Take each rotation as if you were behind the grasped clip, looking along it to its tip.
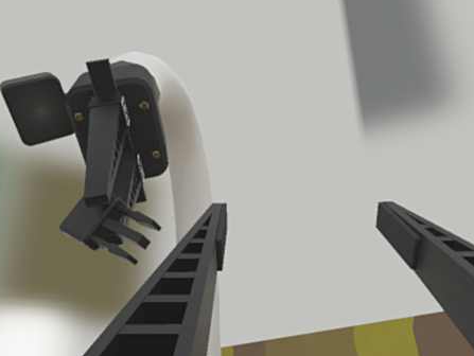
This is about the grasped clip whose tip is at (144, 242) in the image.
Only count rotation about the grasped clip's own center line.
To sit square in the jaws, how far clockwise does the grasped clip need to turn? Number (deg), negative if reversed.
-28

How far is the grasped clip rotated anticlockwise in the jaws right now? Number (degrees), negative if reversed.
-28
